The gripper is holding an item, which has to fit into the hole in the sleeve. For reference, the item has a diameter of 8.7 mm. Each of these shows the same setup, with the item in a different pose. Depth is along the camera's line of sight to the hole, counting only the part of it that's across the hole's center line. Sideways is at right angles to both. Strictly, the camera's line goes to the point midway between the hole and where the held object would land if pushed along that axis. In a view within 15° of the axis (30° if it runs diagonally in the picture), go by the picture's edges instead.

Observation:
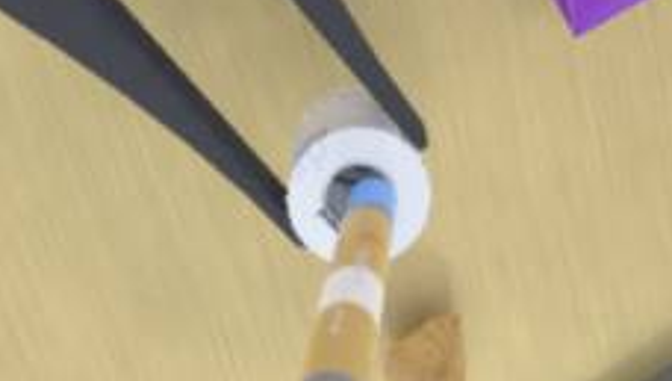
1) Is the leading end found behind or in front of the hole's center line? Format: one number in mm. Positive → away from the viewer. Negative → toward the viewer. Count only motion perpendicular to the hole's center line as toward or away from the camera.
0.4
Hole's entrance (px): (358, 198)

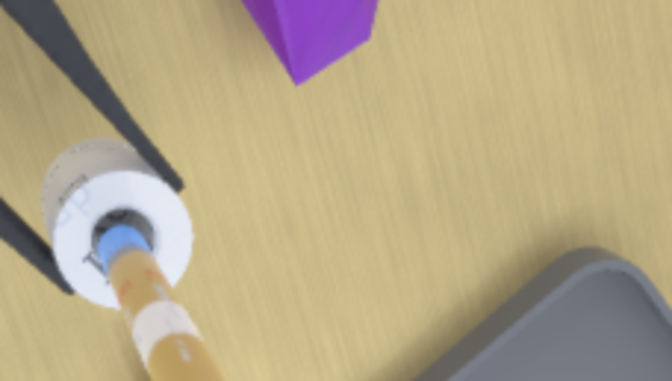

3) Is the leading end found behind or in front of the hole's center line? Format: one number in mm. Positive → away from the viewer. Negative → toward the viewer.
0.1
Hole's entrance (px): (123, 241)
